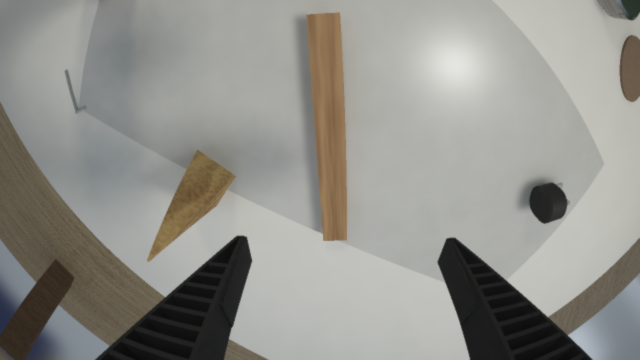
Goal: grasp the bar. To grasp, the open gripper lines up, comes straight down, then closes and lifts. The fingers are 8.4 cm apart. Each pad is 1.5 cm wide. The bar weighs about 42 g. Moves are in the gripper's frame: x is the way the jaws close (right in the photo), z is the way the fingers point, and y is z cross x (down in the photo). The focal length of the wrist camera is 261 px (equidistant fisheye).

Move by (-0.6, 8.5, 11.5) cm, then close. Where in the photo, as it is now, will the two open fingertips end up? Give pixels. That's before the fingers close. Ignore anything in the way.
(285, 229) and (372, 231)

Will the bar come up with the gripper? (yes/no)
yes
